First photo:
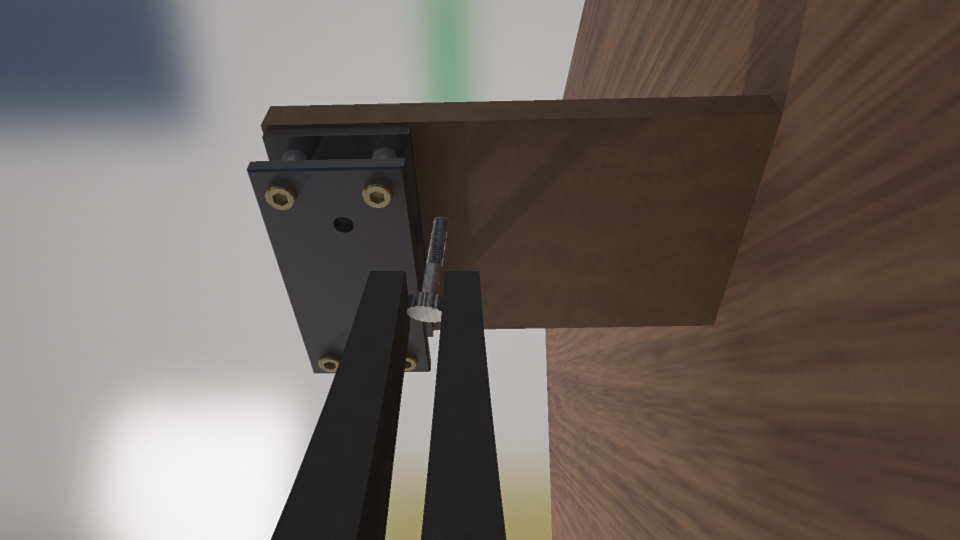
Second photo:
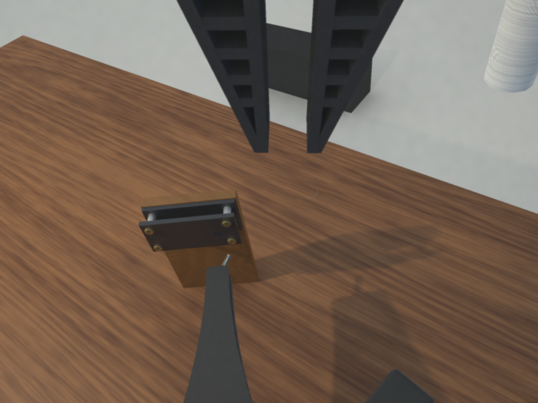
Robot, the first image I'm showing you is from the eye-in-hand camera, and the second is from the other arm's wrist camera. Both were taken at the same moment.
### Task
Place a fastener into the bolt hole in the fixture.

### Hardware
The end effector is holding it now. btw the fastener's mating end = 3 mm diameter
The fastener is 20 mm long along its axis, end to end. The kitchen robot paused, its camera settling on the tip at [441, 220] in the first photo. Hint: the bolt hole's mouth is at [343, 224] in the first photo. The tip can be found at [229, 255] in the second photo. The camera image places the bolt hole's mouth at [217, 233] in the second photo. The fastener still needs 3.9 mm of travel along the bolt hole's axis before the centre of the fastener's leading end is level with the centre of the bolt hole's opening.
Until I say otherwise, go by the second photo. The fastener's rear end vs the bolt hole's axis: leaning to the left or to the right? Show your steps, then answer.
Tip at [229, 255]
10 mm back along its center line: [223, 266]
If it were straight, that would be at [228, 268]
The difference has a component of 5.4 px to the left
At about 1.51 px/mm, that's 5.4 / 1.51 = 3.6 mm
Its rear end leans asin(3.6 / 10) = 21° that way, so its tip points to the right
Answer: left
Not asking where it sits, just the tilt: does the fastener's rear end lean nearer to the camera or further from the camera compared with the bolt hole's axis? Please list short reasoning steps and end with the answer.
Tip at [229, 255]
10 mm back along its center line: [223, 266]
If it were straight, that would be at [228, 268]
The difference has a component of 0.3 px nearer to the camera
At about 0.83 px/mm, that's 0.3 / 0.83 = 0.4 mm
Its rear end leans asin(0.4 / 10) = 2° that way, so its tip points further from the camera
Answer: nearer
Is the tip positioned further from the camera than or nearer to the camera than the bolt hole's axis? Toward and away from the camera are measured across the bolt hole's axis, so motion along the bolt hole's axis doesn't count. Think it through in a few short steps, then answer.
The second photo: tip at [229, 255], bolt hole at [217, 233]
The first photo: tip at [441, 220], bolt hole at [343, 224]
Let g be the gap along the axis, d the offset away from the second photo's camera, and s the offset to the right in the second photo
s ≈ 8.3 mm
In the second photo it looks 14.3 mm out along the axis: 0.8 g + 0.6 d - 0.01 s = 14.3
In the first photo it looks 17.5 mm across the axis (right is positive): 0.99 d - 0.13 s = 17.5
Solving: g = 3.9 mm, d = 18.8 mm
Answer: further
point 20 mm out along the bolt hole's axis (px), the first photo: [325, 296]
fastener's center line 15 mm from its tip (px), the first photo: [429, 291]
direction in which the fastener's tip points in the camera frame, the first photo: [0.11, -0.88, 0.46]
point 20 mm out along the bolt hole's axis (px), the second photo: [216, 259]
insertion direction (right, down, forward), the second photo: [-0.02, -0.75, 0.66]
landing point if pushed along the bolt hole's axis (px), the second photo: [229, 250]
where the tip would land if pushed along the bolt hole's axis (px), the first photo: [442, 207]
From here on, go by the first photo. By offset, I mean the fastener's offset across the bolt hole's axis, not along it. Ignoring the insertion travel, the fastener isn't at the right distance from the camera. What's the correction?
Move it farther from the camera.
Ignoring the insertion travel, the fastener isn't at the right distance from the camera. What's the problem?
It's too close to the camera.
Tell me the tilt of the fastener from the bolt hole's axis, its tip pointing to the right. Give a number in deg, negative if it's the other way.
2
